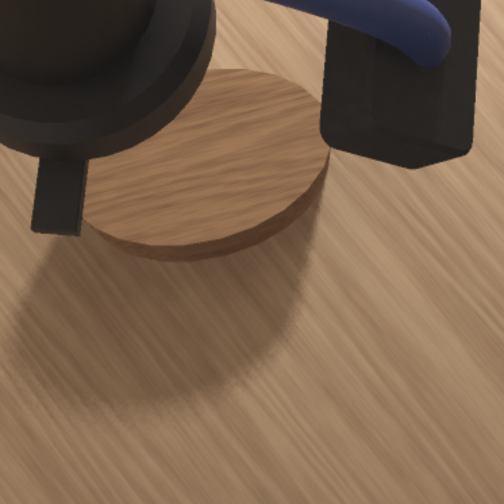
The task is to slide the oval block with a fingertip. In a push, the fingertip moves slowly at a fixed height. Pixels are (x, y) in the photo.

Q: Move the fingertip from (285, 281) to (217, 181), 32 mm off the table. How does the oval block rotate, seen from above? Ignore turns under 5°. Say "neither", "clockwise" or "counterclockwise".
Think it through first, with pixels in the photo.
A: In the photo, it goes mostly up.
The center of mass is at (202, 167). Projected to the push's height, it's at (200, 162).
The push's line passes through the center of mass.
Pushing up, through the center of mass, slides it with almost no turn.
Answer: neither
